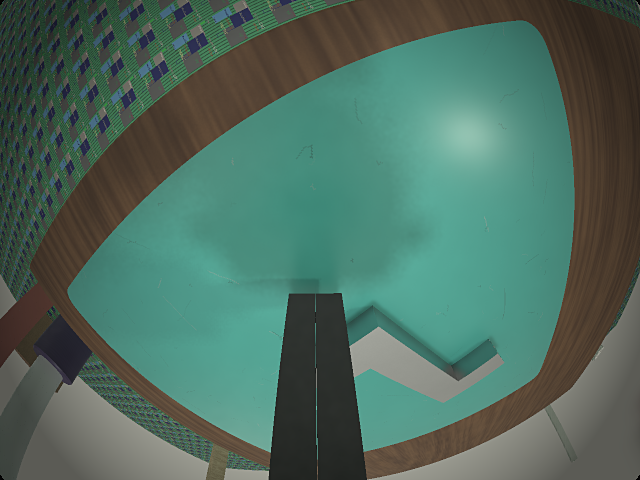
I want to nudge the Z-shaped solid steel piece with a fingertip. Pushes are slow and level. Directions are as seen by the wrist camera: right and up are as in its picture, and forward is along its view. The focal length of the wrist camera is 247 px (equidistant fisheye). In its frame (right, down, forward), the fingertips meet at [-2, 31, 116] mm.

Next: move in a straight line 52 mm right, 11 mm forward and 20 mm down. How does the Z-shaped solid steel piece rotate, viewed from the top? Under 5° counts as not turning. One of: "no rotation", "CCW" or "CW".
CW
